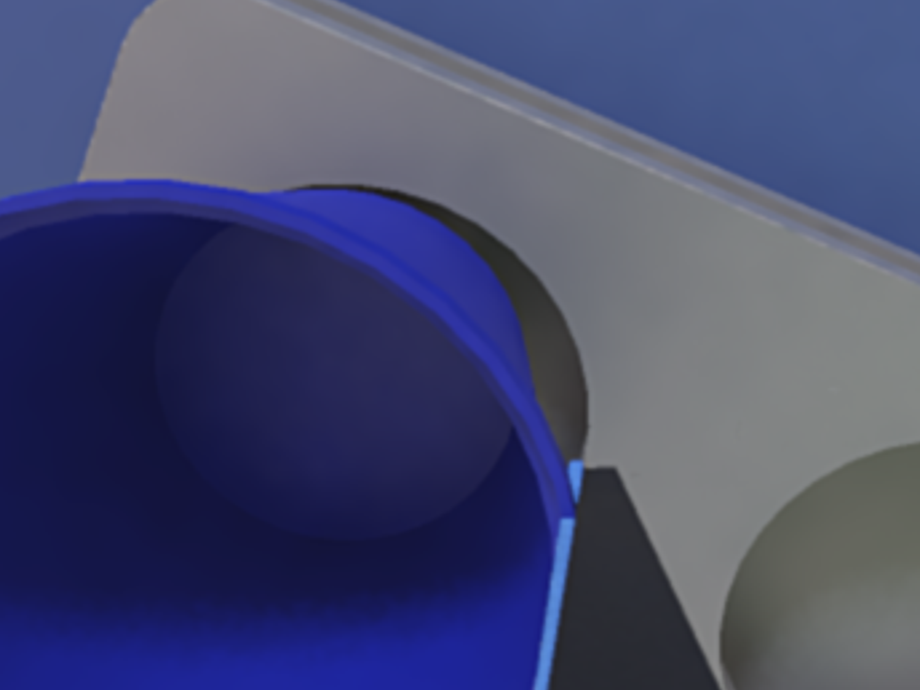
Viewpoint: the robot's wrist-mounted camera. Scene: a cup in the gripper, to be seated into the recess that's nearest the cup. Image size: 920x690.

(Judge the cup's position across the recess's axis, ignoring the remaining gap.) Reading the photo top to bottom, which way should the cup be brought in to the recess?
Toward the bottom
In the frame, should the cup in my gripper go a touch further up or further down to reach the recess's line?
down
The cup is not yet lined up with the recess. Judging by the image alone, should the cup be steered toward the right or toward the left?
Toward the right
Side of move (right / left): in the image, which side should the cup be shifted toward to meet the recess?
Right
